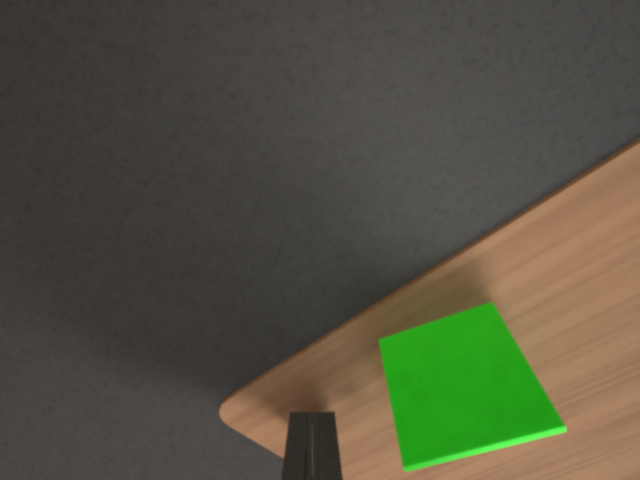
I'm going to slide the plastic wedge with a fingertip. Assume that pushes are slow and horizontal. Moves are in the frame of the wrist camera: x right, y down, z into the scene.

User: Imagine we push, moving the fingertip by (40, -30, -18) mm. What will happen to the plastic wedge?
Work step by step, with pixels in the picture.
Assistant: The push goes from (312, 431) to (453, 356).
In the picture, it goes mostly right.
The center of mass is at (467, 405). Projected to the push's height, it's at (461, 389).
The push's line passes above the center of mass.
Pushing right, above the center of mass, turns it clockwise.
Answer: It slides, and turns clockwise by about 35° (seen from above).

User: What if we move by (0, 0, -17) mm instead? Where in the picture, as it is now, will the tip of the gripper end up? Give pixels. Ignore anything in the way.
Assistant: (311, 461)
